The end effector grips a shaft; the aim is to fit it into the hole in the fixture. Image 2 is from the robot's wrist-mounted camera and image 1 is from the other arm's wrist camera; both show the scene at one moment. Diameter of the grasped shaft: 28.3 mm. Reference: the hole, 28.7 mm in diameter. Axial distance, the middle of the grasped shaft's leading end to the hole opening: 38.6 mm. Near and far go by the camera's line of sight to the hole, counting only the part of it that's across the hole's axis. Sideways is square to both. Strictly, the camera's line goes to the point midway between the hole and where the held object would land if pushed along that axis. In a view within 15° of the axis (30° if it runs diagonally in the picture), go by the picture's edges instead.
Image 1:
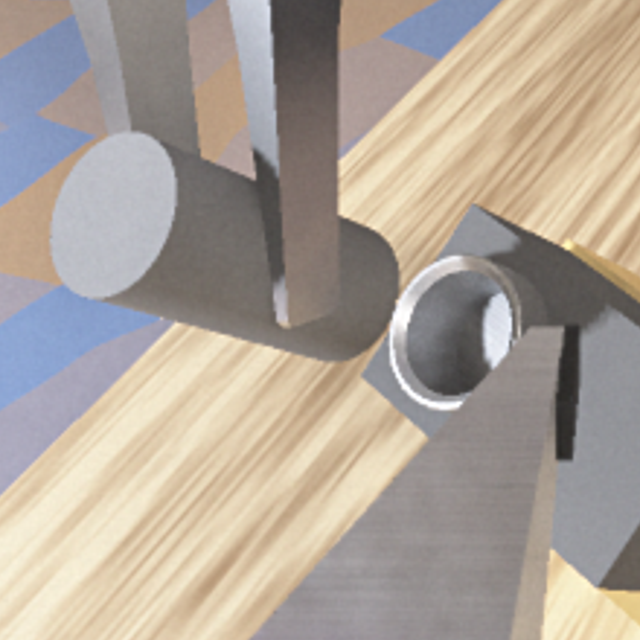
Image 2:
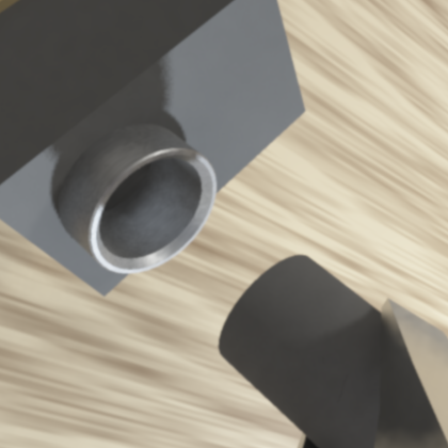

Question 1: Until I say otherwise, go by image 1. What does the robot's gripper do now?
It's lined up and straight, so guide it straight in.

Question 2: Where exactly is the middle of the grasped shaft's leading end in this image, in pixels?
[342, 292]

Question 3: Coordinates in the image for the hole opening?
[452, 330]

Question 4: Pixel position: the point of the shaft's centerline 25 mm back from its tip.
[256, 263]

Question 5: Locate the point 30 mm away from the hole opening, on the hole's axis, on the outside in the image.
[369, 302]

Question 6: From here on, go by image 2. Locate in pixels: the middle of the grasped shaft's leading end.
[269, 308]

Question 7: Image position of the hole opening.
[159, 214]

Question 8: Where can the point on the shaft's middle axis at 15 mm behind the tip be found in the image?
[319, 350]

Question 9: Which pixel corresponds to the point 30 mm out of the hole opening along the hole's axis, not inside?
[243, 285]

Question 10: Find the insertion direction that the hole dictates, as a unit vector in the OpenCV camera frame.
[-0.75, -0.55, 0.35]

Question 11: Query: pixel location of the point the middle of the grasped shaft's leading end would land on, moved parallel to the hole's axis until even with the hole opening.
[159, 214]

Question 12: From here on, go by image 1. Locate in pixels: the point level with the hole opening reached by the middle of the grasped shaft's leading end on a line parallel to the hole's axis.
[452, 330]

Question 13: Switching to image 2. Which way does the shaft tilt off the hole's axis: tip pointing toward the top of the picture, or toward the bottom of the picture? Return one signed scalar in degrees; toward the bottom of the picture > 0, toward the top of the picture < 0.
0.0
